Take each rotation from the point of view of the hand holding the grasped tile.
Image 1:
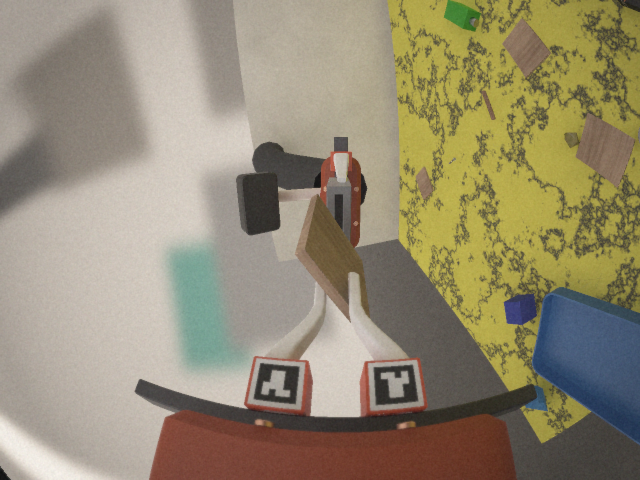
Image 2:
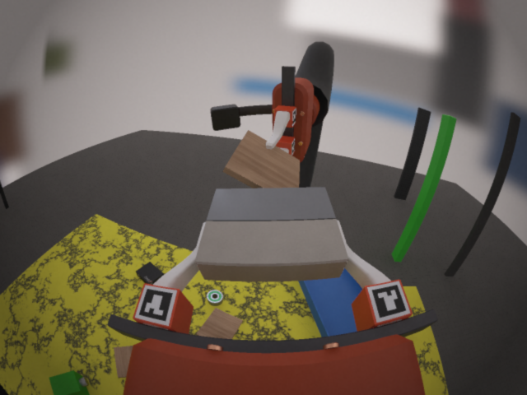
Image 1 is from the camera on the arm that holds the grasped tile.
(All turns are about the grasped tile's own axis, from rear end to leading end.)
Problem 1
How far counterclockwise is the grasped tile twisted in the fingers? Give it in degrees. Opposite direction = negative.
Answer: +31

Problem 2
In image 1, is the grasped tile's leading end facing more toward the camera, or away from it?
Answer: Away

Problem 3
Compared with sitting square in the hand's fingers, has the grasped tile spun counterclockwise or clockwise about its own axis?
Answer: Counterclockwise
